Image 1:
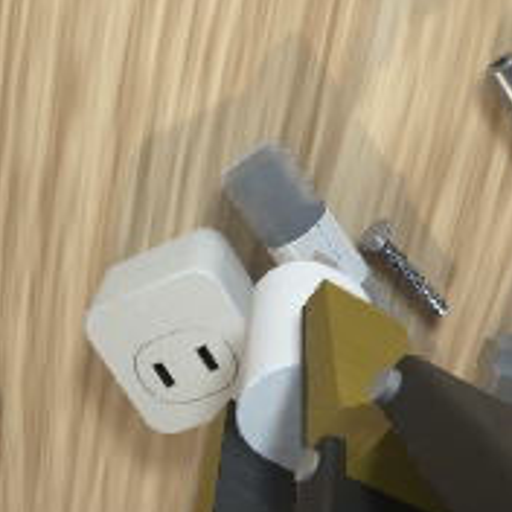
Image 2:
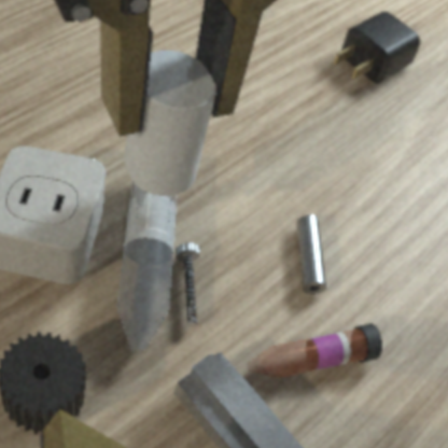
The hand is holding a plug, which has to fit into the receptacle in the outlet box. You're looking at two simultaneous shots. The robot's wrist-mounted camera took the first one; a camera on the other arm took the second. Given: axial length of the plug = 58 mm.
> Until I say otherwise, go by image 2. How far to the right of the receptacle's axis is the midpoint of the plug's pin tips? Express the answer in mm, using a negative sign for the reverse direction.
+41.1
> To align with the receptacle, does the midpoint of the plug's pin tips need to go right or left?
Left
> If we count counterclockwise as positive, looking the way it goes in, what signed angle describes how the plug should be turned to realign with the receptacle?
-30°
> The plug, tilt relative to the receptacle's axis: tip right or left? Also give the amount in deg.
Left, 1°
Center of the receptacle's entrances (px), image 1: [185, 366]
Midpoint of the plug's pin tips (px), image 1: [309, 278]
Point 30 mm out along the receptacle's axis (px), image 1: [169, 439]
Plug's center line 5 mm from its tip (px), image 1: [310, 287]
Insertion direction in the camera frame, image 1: [0.05, -0.23, 0.97]
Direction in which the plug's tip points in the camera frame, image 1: [0.05, -0.21, 0.98]
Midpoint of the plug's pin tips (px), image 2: [154, 197]
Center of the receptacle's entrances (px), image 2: [42, 199]
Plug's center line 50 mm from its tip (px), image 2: [171, 96]
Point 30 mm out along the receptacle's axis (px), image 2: [39, 144]
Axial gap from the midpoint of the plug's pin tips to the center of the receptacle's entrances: 1.4 mm
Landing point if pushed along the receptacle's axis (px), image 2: [153, 199]
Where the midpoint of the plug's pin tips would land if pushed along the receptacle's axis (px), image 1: [309, 275]
